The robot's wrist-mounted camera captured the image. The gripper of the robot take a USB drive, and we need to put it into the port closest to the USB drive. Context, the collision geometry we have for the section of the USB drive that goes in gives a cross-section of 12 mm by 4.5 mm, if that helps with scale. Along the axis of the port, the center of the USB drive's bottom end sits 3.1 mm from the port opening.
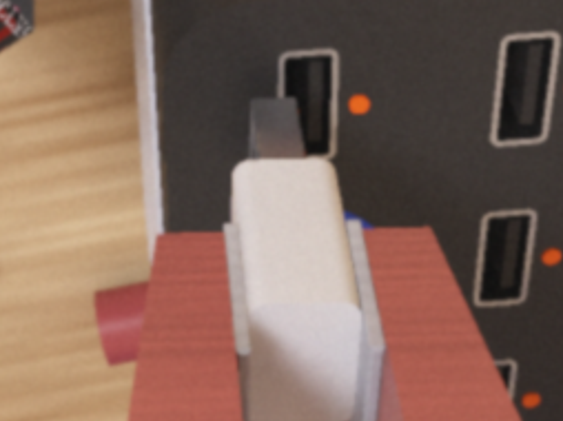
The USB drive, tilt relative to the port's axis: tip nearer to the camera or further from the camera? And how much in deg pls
Further, 2°

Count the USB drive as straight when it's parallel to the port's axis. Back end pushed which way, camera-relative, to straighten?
Away from the camera.

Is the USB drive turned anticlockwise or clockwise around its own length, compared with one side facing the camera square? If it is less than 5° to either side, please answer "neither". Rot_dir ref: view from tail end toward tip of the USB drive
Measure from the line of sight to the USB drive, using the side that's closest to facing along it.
Clockwise

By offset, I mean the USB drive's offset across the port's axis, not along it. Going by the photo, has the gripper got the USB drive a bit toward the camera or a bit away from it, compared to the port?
A bit away from the camera, 1.6 mm.

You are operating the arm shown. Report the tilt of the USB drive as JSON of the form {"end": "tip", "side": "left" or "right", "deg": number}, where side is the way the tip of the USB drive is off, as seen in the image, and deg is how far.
{"end": "tip", "side": "right", "deg": 2}

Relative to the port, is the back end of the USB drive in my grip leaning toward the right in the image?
No
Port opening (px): x=307, y=107
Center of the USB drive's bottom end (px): x=271, y=147
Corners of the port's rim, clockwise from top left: x=284, y=57, x=333, y=53, x=330, y=154, x=283, y=158
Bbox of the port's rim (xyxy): [283, 53, 333, 158]
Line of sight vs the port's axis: 35°
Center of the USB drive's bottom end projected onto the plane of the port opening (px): x=267, y=129
